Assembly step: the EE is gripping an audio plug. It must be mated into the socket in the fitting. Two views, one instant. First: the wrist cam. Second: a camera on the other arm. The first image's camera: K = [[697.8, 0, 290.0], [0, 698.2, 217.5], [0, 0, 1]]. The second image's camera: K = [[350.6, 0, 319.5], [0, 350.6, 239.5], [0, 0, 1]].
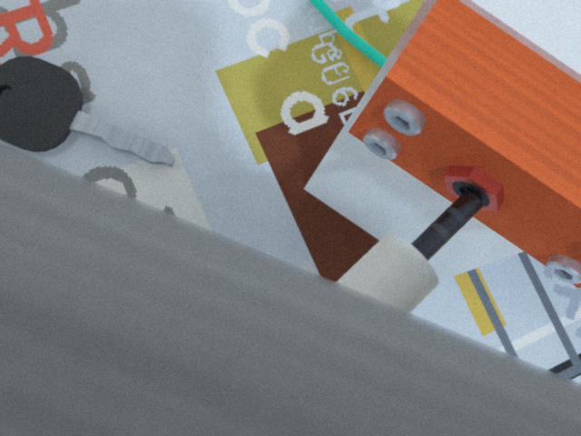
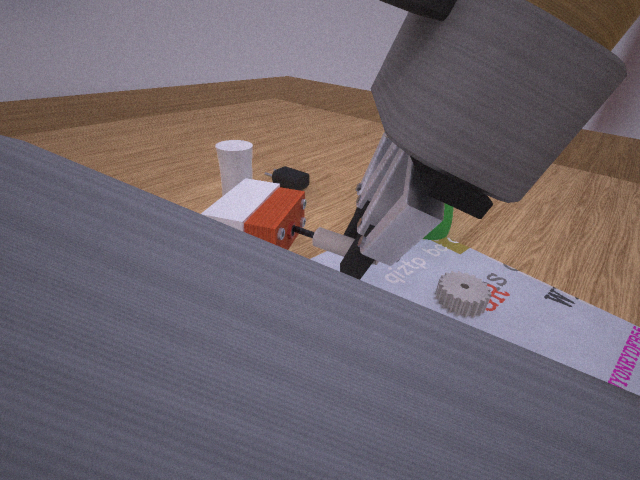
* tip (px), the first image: (475, 197)
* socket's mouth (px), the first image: (470, 193)
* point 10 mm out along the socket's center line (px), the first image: (438, 247)
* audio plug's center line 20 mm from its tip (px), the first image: (382, 288)
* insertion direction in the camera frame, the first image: [0.54, -0.80, 0.25]
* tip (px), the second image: (294, 228)
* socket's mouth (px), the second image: (293, 230)
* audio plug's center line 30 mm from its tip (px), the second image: (344, 246)
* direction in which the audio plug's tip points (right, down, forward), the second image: [-0.87, -0.31, 0.38]
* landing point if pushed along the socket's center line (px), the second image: (293, 228)
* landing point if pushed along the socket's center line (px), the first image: (476, 195)
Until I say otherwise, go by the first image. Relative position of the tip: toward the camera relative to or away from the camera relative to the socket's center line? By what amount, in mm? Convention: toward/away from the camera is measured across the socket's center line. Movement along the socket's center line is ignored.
toward, 0.7 mm
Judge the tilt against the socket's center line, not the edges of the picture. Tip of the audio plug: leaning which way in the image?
Right
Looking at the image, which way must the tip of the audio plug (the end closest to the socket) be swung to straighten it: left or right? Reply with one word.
left
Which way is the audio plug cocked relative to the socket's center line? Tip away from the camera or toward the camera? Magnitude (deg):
away, 2°
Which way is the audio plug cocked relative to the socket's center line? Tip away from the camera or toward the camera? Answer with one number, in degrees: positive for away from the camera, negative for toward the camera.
2
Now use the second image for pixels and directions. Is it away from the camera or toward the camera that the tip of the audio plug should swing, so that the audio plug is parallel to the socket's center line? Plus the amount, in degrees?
toward, 11°
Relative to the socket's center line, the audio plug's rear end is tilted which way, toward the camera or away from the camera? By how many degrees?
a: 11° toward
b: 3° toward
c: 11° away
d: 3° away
a
